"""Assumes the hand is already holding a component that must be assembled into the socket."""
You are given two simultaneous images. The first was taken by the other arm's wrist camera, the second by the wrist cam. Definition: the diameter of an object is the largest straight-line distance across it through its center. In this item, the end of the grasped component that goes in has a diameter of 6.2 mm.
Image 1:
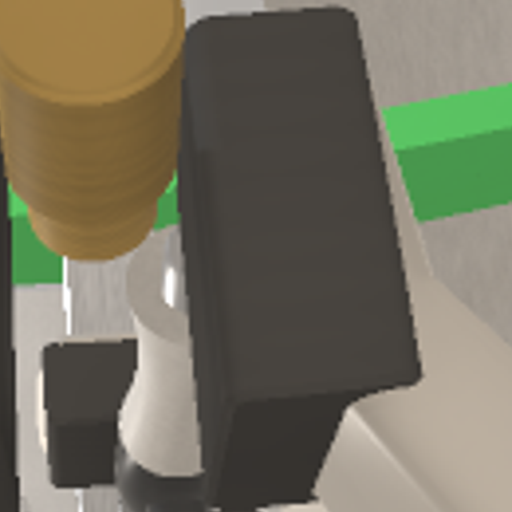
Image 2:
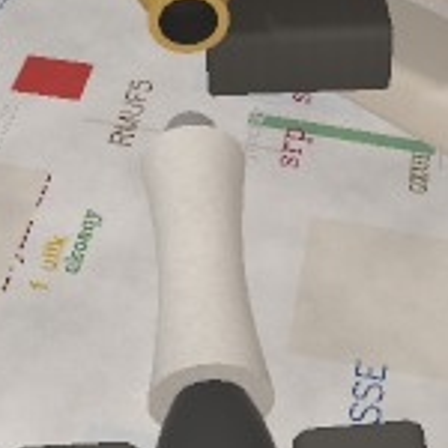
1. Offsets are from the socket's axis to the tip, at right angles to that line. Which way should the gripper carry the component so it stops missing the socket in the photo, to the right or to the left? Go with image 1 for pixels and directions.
It should carry it to the left.
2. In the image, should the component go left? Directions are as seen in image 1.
Yes
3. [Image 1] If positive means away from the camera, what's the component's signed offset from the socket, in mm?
+1.7 mm
